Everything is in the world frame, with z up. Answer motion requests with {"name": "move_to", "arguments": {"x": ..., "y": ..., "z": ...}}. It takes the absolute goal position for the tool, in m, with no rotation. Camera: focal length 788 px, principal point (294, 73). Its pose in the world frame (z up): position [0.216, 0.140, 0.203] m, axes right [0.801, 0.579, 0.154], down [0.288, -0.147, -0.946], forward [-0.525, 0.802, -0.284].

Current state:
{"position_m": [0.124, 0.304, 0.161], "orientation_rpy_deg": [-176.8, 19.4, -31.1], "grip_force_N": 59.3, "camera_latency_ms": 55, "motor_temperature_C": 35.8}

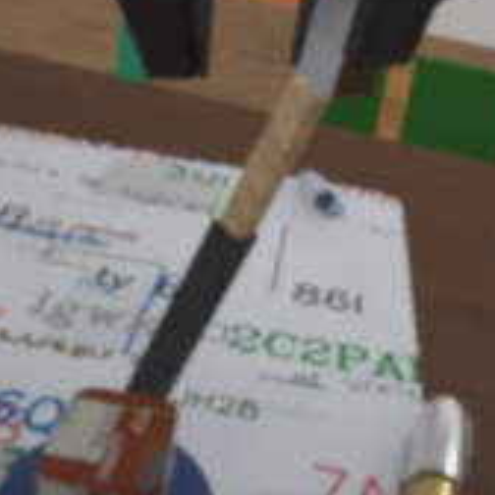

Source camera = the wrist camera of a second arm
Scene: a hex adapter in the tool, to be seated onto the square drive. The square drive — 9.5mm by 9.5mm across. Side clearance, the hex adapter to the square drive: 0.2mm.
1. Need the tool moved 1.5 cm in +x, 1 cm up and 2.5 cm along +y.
{"name": "move_to", "arguments": {"x": 0.139, "y": 0.329, "z": 0.171}}
